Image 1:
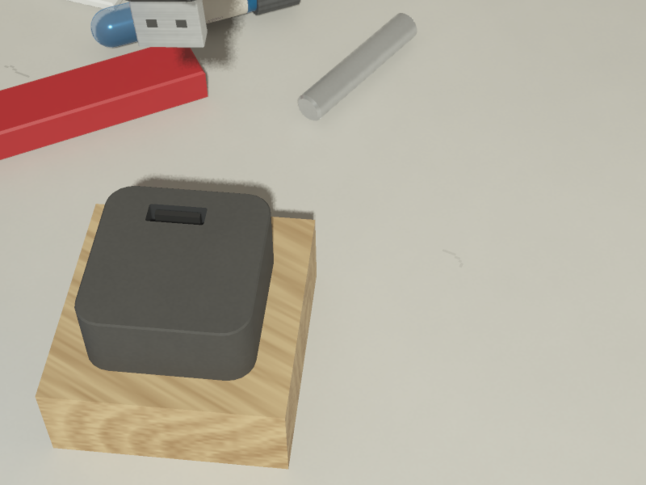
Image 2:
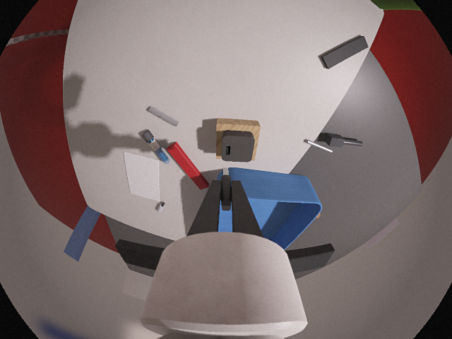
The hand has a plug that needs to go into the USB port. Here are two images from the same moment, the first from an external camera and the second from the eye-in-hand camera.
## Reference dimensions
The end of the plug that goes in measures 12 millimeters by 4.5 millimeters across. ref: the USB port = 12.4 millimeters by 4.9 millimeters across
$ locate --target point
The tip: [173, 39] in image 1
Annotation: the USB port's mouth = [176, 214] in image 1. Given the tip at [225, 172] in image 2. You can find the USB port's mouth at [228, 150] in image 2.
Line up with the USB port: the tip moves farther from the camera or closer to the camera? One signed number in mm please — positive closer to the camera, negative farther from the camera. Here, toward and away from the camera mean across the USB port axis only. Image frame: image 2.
-3.9
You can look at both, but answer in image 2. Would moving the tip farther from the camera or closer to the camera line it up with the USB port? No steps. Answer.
Farther
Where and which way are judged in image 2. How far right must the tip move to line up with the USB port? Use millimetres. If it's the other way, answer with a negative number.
2.4
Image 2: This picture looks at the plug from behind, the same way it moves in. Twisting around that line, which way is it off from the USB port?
Counterclockwise.
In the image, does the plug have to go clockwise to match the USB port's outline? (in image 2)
Yes.
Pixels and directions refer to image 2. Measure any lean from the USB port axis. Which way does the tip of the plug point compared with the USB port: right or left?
Left
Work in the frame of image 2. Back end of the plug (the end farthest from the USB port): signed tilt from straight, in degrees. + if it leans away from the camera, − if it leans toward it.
2°
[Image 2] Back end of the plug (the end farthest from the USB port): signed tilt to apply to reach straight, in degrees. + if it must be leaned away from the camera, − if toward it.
-2°
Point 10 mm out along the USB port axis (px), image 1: [171, 181]
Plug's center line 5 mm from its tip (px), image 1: [169, 18]
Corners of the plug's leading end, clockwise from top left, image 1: [142, 31], [207, 31], [204, 48], [138, 47]
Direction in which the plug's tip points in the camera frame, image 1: [0.05, 0.62, 0.78]
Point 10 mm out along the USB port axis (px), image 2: [228, 155]
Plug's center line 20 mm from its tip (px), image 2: [226, 188]
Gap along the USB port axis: 44.7 mm
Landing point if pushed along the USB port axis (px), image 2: [226, 147]
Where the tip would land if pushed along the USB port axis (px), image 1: [196, 206]
